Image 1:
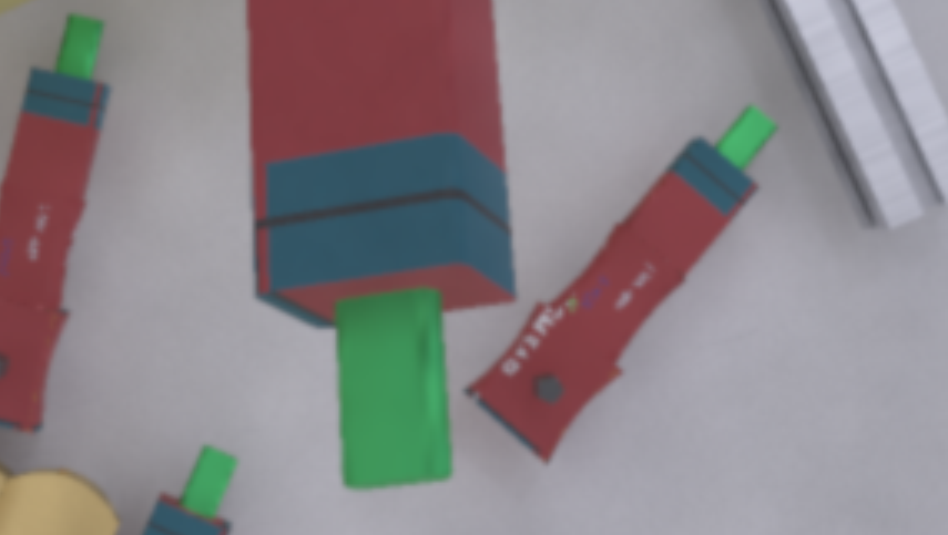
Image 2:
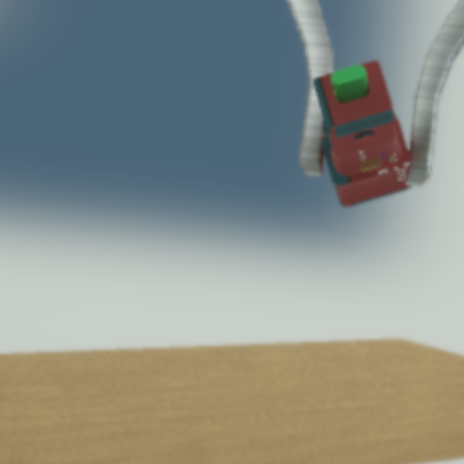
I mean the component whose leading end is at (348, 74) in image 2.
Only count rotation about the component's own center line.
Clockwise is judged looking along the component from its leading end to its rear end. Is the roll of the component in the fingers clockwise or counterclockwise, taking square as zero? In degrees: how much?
counterclockwise, 22.9 degrees
